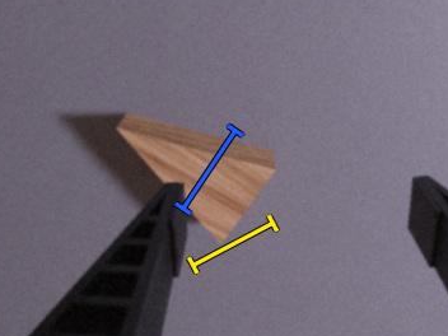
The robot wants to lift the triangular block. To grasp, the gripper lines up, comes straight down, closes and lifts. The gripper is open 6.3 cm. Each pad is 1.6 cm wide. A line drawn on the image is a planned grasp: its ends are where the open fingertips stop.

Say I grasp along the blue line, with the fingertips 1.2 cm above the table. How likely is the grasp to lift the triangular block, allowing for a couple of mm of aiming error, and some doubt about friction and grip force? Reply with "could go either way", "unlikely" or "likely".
likely
